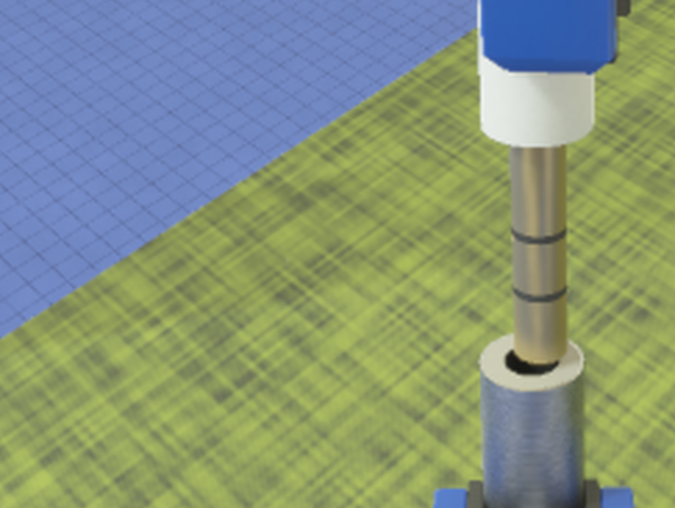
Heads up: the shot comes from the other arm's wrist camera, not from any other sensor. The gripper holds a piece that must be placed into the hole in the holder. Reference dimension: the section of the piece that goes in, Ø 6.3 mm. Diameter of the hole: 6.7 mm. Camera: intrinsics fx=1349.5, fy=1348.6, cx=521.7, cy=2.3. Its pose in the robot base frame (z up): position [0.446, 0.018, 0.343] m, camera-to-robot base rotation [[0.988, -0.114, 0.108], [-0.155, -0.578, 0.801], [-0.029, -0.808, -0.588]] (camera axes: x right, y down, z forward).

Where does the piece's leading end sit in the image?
[541, 355]
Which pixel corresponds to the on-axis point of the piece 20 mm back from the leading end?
[538, 204]
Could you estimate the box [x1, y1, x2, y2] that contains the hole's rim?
[503, 344, 559, 376]
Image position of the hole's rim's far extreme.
[531, 344]
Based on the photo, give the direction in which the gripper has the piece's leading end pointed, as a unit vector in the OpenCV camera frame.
[0.02, 0.95, 0.32]
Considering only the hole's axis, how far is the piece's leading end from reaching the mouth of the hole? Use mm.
0.2 mm
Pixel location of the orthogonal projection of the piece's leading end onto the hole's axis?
[531, 359]
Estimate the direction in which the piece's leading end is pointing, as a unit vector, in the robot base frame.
[-0.06, -0.29, -0.95]
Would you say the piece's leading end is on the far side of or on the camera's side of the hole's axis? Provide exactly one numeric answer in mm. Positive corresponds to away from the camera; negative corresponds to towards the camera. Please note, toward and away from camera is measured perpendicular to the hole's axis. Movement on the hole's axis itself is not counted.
0.8
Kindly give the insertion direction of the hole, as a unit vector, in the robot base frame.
[-0.06, -0.29, -0.96]
